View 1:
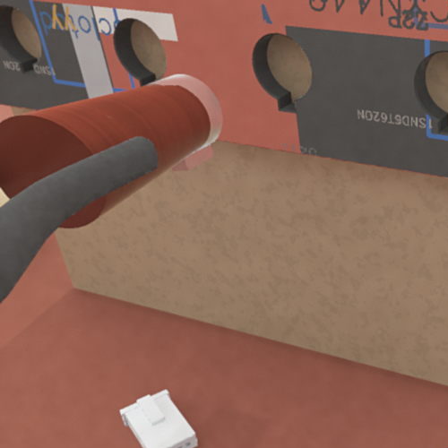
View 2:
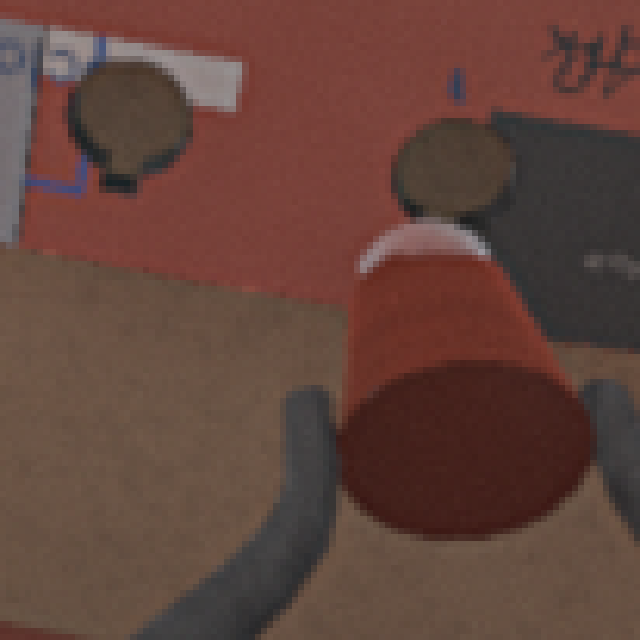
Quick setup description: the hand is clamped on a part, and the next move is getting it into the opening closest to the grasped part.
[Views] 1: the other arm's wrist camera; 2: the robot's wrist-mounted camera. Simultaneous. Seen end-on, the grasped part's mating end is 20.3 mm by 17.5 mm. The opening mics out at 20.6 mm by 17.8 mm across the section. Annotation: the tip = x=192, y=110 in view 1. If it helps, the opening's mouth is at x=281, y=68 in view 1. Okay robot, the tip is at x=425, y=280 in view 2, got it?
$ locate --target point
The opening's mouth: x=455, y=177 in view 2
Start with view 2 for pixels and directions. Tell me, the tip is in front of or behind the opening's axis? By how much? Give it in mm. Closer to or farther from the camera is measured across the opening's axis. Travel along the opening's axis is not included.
behind, 0.6 mm

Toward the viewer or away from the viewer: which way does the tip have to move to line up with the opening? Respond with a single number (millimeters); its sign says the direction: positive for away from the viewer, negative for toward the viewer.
-0.6

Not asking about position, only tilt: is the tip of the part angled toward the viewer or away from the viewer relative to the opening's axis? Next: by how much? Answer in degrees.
away, 1°

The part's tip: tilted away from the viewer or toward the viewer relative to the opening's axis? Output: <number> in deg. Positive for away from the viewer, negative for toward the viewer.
1

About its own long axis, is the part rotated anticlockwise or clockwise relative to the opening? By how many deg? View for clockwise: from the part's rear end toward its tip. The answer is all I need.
anticlockwise, 10°

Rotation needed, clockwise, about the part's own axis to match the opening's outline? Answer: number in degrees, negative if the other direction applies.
10

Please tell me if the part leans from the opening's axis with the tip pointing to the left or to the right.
left

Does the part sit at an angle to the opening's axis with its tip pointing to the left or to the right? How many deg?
left, 3°
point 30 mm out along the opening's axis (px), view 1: x=209, y=102
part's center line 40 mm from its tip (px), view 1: x=58, y=168
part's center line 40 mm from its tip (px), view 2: x=463, y=439
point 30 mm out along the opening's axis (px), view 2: x=470, y=269
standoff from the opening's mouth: 30.4 mm
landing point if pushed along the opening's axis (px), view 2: x=416, y=186
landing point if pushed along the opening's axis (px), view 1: x=266, y=75
